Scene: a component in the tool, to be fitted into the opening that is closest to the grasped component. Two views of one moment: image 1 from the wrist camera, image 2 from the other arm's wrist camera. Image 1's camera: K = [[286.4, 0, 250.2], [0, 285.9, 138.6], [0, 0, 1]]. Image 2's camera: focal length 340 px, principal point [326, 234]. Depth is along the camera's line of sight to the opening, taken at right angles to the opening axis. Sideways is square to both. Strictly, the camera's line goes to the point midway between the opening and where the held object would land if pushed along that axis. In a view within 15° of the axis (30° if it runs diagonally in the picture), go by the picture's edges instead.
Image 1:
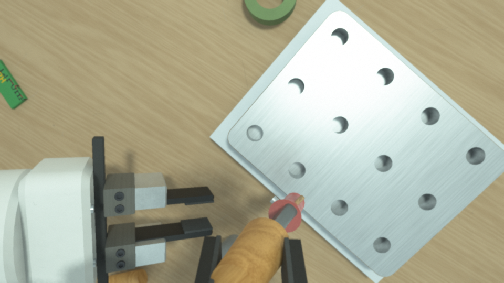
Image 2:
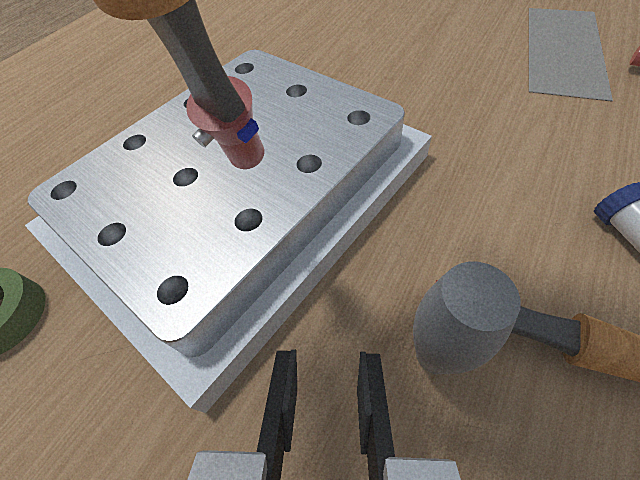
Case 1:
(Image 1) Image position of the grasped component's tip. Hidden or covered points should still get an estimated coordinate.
[294, 202]
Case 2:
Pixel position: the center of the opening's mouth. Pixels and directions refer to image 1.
[297, 170]
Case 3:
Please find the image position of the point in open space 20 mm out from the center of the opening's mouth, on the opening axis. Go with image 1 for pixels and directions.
[298, 177]
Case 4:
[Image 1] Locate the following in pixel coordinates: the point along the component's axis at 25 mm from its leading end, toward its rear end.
[284, 216]
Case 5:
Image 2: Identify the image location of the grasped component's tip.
[247, 154]
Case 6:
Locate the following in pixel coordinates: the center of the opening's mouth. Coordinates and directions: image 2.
[248, 219]
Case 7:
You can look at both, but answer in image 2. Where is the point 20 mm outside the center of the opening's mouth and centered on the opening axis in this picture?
[234, 187]
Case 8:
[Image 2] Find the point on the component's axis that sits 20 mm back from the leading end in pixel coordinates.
[224, 112]
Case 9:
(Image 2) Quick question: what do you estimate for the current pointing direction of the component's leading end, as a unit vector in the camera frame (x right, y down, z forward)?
[0.07, 0.32, 0.95]
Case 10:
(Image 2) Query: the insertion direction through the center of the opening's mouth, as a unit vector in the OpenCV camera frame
[0.07, 0.55, 0.83]
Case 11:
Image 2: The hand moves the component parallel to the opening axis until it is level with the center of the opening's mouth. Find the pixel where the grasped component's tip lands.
[272, 224]
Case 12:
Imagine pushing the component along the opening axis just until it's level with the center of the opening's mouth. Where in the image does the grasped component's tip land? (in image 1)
[292, 184]
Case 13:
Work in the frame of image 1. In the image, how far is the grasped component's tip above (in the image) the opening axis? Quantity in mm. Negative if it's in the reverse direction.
-10
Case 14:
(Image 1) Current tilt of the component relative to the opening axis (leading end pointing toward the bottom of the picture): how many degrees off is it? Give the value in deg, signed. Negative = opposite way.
1
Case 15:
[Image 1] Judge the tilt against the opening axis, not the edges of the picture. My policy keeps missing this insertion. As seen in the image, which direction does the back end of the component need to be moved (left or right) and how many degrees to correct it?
Right, 15 degrees
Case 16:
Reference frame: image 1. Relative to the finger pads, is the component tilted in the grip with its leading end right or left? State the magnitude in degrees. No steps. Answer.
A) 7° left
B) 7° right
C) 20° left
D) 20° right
D
